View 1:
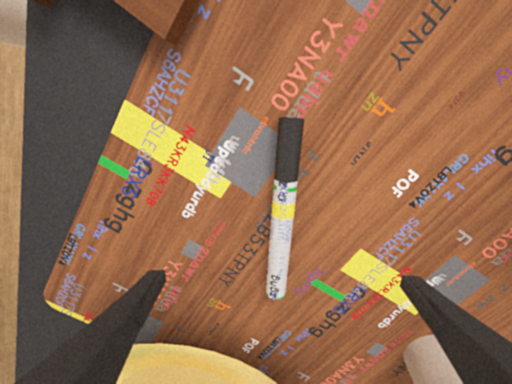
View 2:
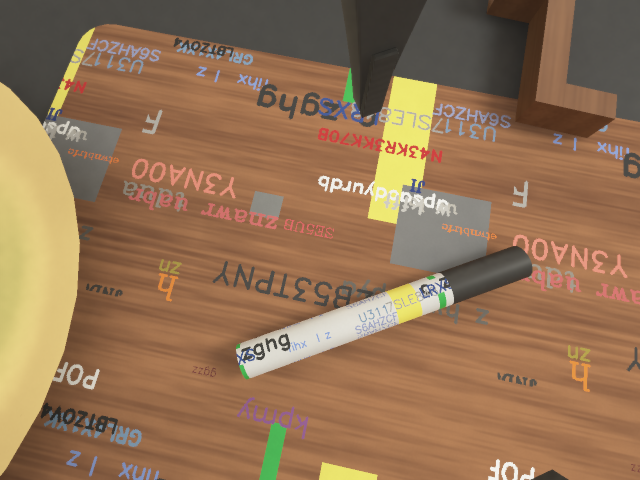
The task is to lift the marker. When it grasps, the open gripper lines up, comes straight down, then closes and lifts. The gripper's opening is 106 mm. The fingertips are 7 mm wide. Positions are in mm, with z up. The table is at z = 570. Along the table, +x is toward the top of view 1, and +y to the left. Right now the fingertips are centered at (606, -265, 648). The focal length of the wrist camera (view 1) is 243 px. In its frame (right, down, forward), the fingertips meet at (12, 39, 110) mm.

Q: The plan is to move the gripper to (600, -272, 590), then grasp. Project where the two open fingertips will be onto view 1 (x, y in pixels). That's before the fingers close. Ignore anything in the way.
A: (208, 224) and (362, 226)

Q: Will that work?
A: No

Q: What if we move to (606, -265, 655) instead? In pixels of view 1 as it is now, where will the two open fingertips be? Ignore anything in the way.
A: (160, 285) and (408, 290)

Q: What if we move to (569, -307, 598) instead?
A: (258, 269) and (411, 272)

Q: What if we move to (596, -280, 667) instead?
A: (188, 327) and (459, 334)

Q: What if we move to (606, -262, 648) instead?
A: (159, 274) and (393, 280)
